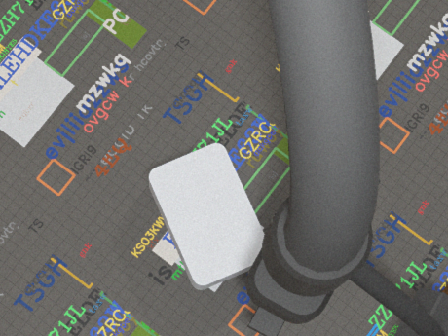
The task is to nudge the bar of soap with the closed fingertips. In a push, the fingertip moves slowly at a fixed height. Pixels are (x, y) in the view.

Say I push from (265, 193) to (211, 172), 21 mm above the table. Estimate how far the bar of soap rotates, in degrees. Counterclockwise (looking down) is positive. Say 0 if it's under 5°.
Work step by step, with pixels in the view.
In the view, it goes mostly left.
The center of mass is at (208, 217).
The push's line passes above the center of mass.
Pushing left, above the center of mass, turns it counterclockwise.
Answer: 23
